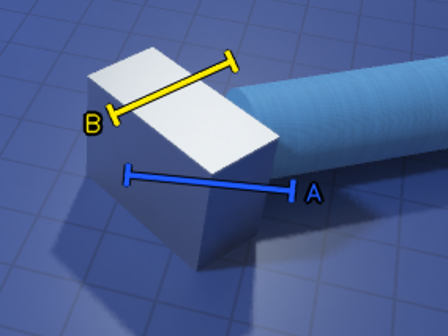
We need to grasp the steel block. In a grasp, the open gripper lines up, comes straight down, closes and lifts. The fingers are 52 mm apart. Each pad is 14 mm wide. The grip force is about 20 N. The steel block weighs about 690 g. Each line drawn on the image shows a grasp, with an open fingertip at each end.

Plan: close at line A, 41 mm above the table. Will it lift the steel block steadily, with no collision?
No
